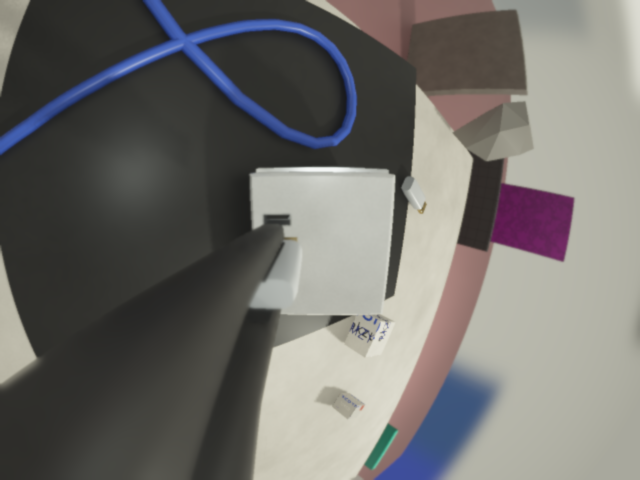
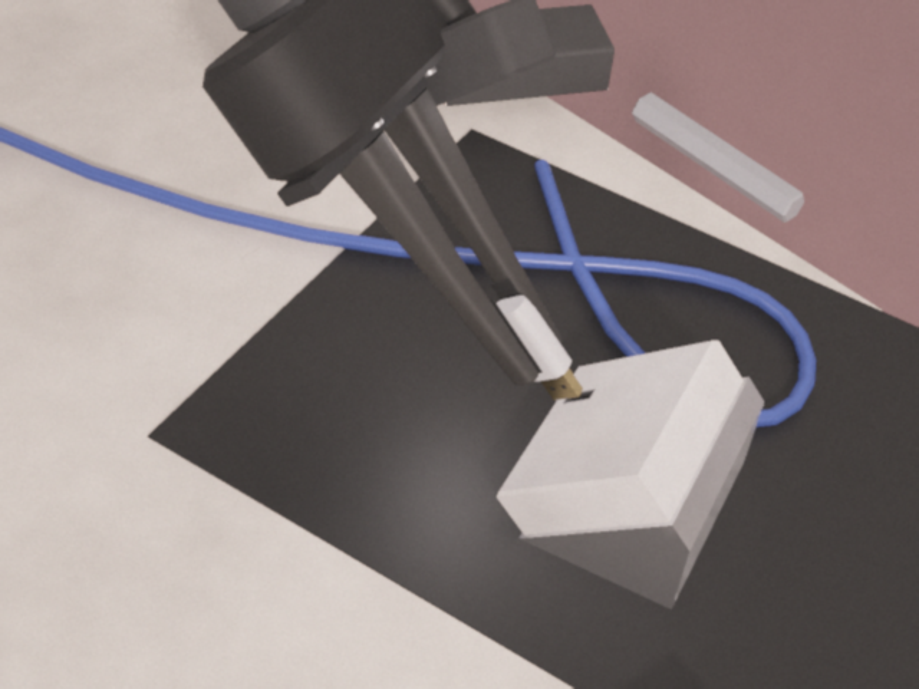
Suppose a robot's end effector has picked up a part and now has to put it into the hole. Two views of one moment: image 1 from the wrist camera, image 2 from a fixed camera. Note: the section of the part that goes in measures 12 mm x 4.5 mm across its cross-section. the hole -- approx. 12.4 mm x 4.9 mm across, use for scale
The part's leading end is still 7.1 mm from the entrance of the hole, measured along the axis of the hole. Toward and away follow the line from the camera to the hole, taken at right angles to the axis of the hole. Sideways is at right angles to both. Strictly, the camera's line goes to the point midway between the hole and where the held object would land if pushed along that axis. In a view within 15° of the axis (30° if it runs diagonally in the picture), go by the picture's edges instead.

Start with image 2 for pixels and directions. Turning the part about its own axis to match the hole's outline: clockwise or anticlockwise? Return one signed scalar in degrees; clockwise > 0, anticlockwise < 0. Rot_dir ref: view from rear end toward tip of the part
0
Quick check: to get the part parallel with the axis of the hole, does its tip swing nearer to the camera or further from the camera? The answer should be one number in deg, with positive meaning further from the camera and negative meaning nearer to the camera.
-2
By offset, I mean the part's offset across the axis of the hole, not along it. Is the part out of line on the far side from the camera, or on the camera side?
On the camera side, 8.4 mm.
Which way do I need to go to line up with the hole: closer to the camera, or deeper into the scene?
Deeper into the scene.
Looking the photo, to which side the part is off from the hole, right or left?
Left
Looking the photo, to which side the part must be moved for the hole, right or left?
Right
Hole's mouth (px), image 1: (276, 219)
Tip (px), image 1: (283, 241)
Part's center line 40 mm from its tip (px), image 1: (268, 288)
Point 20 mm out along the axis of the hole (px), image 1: (268, 231)
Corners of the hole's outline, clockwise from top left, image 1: (263, 214), (290, 214), (290, 225), (263, 225)
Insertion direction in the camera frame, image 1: [0.01, -0.30, 0.95]
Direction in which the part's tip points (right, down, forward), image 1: [-0.01, -0.33, 0.94]
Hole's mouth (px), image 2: (579, 396)
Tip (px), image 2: (568, 394)
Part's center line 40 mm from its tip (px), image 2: (510, 312)
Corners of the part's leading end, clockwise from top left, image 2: (558, 392), (583, 388), (579, 397), (553, 401)
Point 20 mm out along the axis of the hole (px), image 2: (551, 355)
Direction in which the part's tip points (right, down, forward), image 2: [0.54, 0.74, 0.40]
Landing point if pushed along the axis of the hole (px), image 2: (578, 409)
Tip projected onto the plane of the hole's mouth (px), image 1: (286, 236)
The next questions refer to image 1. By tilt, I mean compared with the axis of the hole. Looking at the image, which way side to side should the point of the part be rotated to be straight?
Right
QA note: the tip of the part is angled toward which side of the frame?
Left
